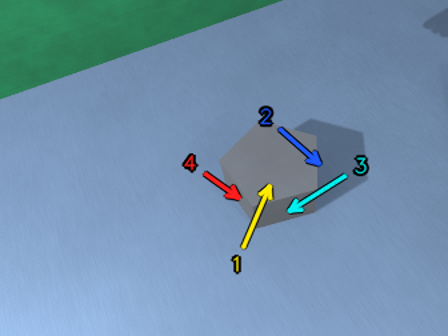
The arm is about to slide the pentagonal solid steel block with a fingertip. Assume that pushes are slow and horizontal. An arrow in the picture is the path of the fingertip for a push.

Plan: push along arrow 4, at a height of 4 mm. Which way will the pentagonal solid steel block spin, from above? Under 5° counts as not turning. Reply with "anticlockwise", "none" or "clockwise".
anticlockwise
